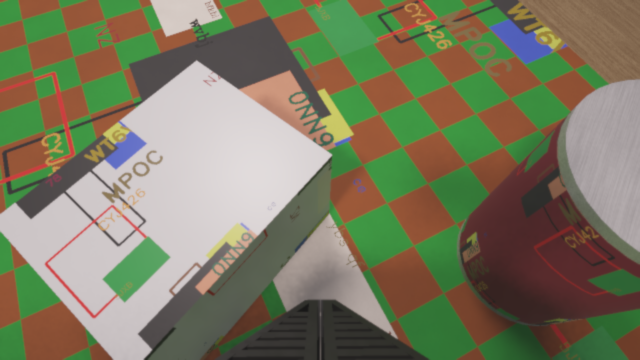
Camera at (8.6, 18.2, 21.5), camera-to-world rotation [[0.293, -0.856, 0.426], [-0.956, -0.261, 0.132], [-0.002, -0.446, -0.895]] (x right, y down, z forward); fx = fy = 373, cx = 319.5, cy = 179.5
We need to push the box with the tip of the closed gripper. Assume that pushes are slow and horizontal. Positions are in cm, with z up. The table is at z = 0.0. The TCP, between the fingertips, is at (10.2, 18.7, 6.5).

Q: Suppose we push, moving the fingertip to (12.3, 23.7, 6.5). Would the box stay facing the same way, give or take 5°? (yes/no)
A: yes

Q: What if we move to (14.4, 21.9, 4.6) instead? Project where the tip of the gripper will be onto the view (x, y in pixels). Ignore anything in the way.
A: (282, 211)

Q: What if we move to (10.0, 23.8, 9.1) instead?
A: (172, 266)

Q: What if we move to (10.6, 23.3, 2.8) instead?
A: (233, 287)
